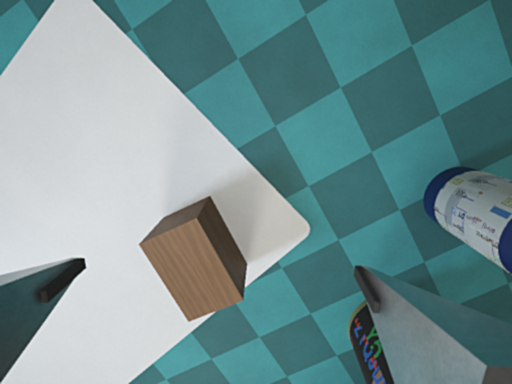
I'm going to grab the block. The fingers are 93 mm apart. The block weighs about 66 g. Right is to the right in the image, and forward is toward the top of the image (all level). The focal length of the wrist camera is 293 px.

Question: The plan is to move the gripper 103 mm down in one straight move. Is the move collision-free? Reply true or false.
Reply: true

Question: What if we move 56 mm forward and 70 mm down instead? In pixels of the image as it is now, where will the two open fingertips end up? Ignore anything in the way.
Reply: [147, 100] and [324, 102]

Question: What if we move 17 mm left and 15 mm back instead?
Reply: [48, 298] and [302, 307]

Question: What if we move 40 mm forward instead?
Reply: [65, 147] and [366, 152]
